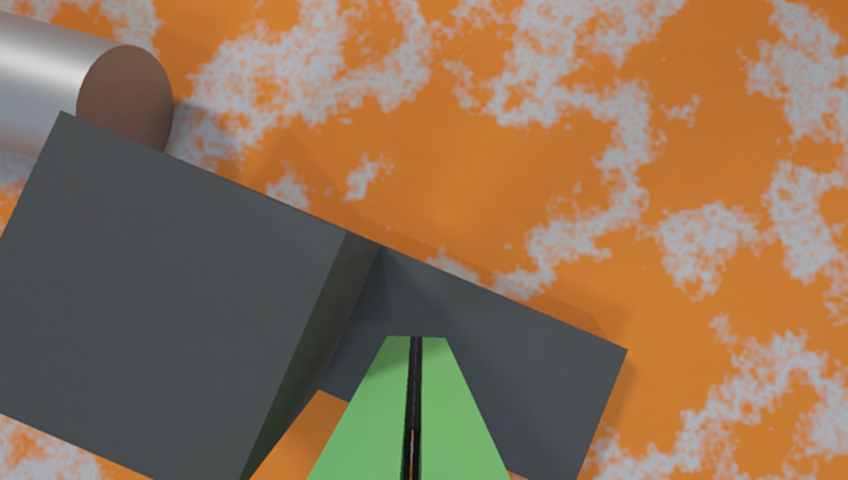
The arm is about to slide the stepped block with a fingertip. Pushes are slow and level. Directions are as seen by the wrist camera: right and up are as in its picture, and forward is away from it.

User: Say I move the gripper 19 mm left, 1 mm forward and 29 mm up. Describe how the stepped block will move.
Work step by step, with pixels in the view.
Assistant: The push goes from (415, 364) to (337, 243).
In the view, it goes mostly up.
The center of mass is at (302, 309). Projected to the push's height, it's at (294, 313).
The push's line passes right of the center of mass.
Pushing up, right of the center of mass, turns it counterclockwise.
Answer: It slides, and turns counterclockwise by about 15° (seen from above).
